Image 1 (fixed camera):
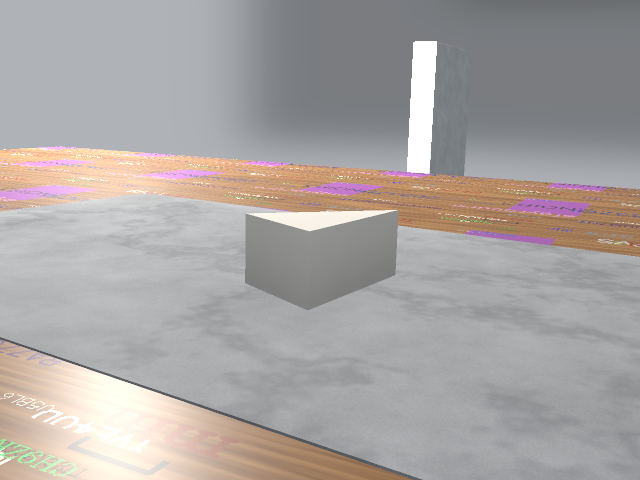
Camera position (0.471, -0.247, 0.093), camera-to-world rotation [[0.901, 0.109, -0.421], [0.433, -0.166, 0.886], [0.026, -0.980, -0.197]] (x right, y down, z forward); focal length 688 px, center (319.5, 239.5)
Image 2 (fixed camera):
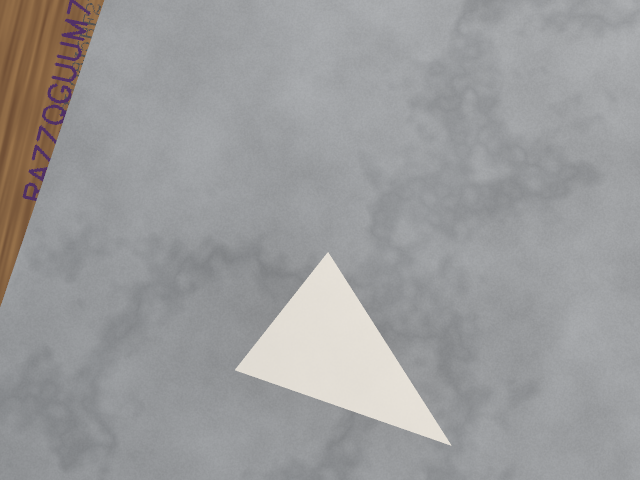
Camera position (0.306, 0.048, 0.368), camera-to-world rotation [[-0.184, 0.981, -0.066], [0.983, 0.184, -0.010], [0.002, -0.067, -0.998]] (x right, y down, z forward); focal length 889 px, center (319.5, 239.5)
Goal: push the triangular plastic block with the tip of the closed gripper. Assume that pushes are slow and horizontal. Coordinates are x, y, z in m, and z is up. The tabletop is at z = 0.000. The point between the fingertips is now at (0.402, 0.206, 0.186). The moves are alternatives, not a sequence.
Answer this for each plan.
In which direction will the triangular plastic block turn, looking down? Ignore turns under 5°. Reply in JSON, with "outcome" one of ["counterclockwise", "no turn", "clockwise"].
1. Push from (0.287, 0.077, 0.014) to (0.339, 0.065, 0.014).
{"outcome": "clockwise"}
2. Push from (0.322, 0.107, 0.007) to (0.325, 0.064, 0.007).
{"outcome": "clockwise"}
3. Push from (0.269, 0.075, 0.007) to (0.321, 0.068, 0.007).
{"outcome": "clockwise"}
